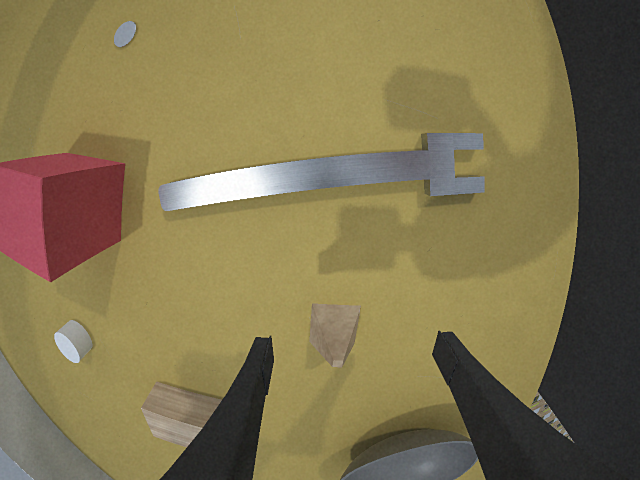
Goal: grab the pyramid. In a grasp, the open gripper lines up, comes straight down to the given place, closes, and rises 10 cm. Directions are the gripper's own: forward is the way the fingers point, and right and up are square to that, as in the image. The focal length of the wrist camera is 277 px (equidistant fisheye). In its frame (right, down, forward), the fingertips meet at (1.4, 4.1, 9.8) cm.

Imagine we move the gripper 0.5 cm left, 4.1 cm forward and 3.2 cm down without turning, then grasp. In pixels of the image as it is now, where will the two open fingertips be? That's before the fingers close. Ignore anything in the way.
(278, 344) and (390, 343)

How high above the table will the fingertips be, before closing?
2.2 cm

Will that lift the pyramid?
Yes.

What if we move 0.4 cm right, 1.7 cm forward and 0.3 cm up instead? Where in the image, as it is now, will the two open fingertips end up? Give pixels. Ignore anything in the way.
(286, 317) and (431, 313)

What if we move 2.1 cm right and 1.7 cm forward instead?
(328, 322) and (462, 315)
